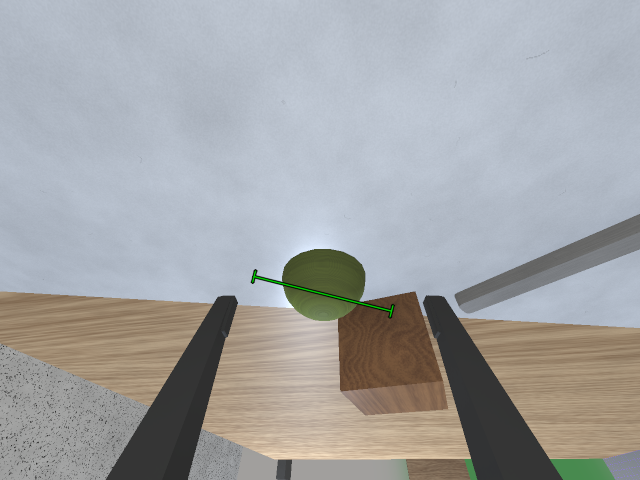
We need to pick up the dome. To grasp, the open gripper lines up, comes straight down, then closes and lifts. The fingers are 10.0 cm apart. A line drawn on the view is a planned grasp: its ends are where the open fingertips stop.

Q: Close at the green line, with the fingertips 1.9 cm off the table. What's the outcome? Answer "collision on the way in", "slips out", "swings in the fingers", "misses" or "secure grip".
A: collision on the way in

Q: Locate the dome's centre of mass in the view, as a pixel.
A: [323, 290]
